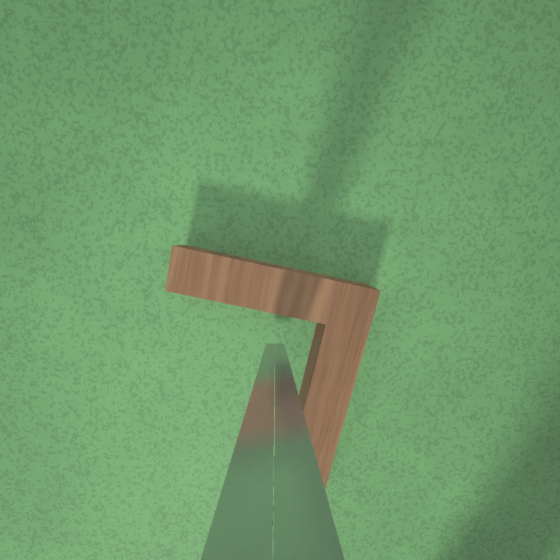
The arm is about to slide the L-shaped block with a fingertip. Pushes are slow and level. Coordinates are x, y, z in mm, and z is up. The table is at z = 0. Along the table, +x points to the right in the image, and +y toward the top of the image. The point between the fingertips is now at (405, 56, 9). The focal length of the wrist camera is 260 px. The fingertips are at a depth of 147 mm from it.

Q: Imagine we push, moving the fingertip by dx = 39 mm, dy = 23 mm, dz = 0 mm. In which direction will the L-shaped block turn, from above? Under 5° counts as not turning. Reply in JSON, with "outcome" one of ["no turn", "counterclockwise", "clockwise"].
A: {"outcome": "clockwise"}
